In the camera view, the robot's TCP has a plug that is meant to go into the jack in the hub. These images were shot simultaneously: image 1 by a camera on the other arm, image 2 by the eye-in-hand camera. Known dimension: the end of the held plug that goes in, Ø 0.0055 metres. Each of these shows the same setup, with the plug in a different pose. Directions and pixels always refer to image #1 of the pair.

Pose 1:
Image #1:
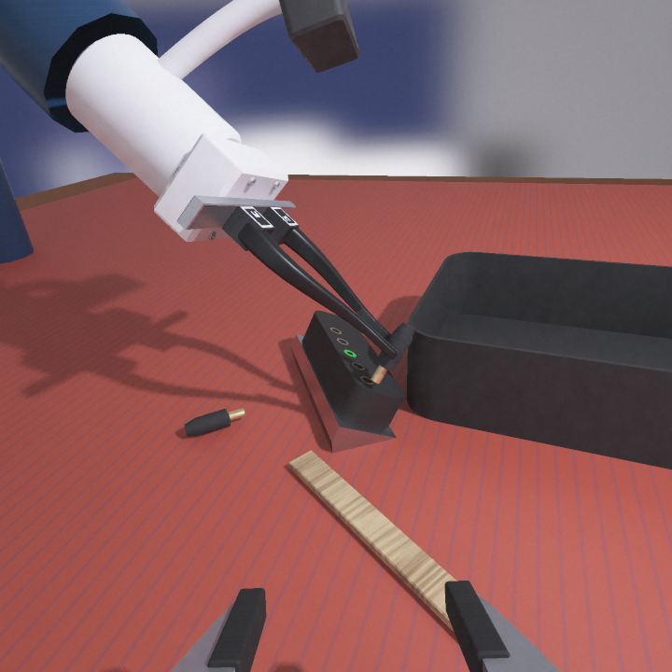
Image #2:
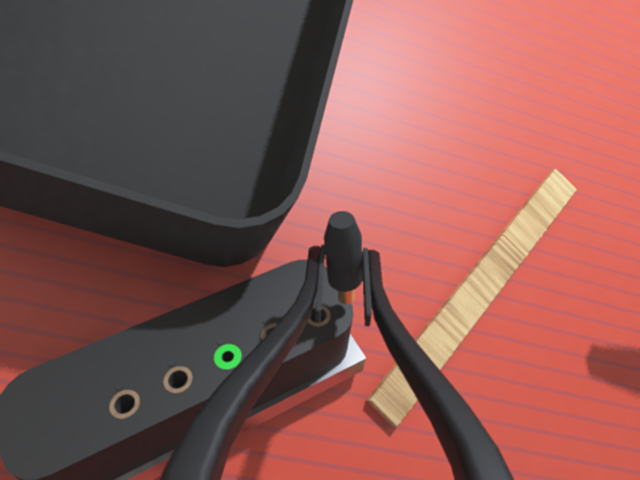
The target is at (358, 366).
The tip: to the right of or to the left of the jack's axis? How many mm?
Right, 12.4 mm

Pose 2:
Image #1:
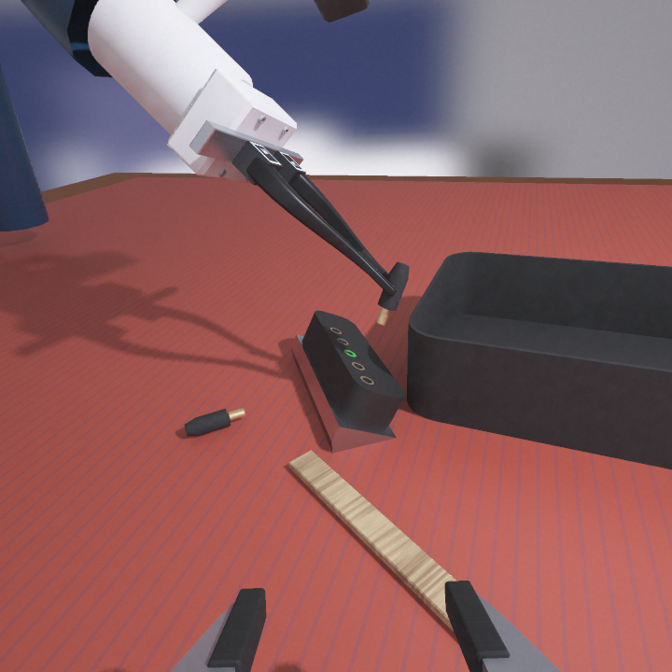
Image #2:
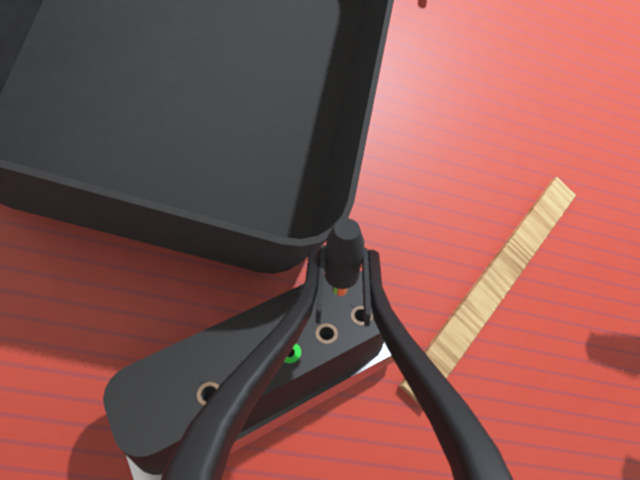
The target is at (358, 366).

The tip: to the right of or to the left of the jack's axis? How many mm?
Right, 0.8 mm

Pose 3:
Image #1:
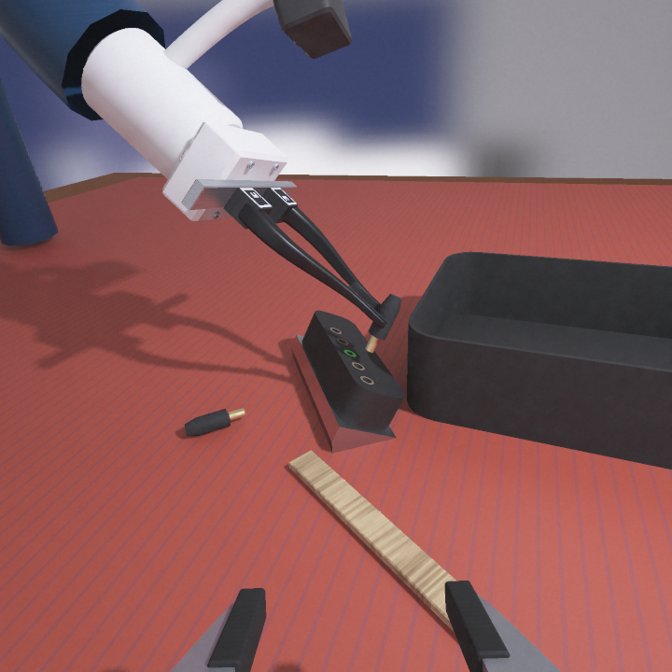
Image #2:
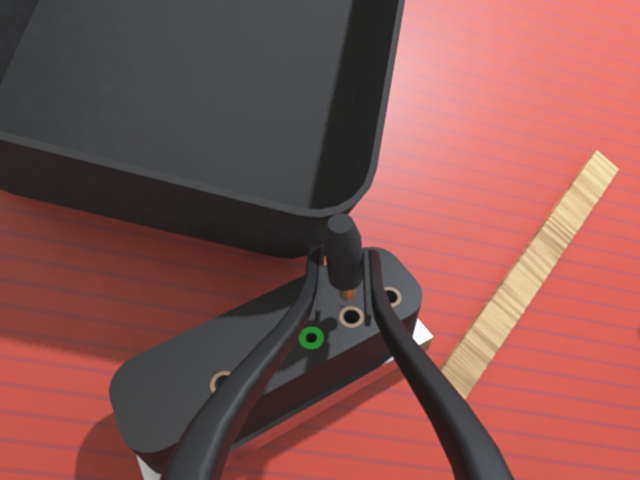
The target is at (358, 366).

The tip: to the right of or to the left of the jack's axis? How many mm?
Right, 1.8 mm

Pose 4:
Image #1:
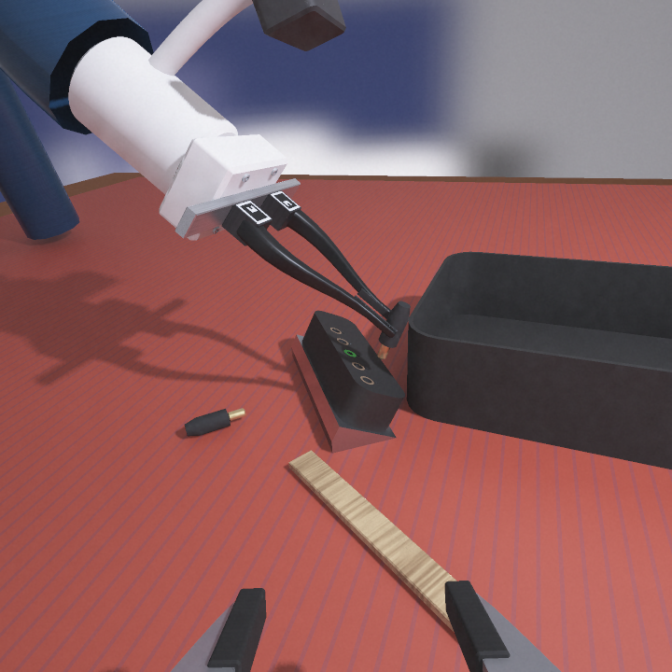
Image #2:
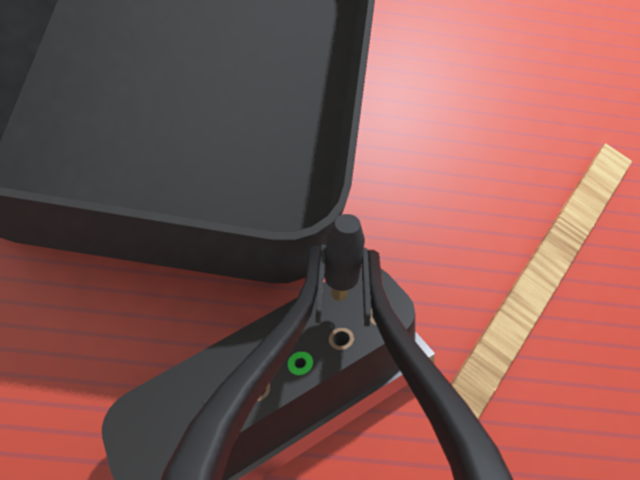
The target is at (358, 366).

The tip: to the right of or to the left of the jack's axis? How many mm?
Right, 9.7 mm

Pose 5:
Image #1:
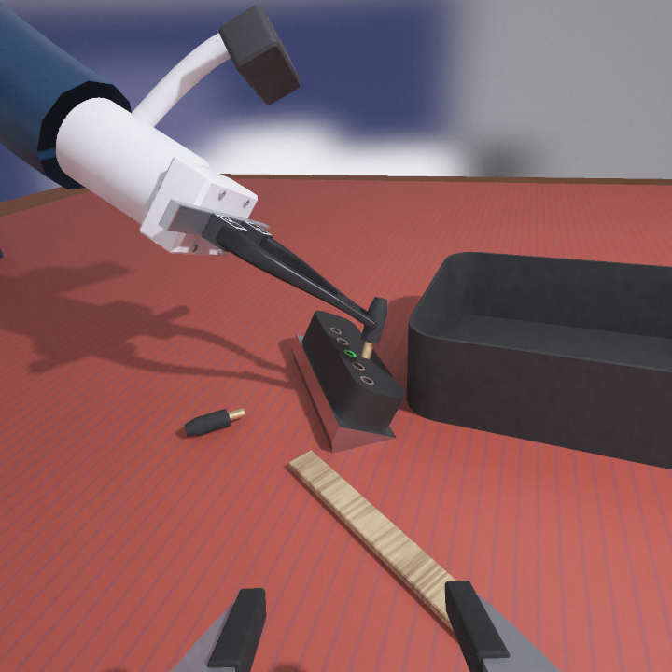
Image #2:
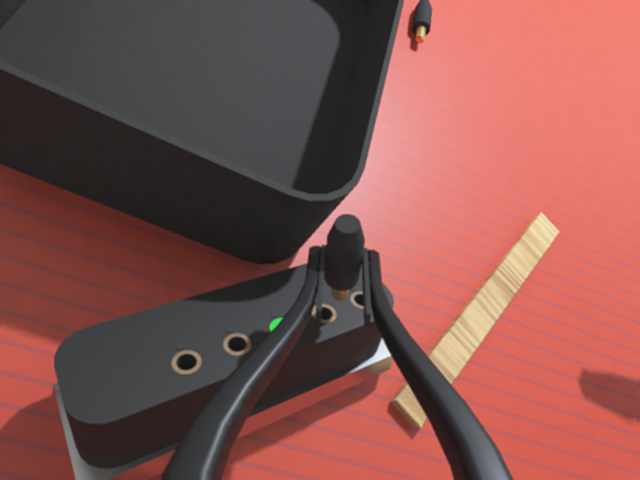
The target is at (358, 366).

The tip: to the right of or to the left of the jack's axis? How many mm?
Right, 1.7 mm
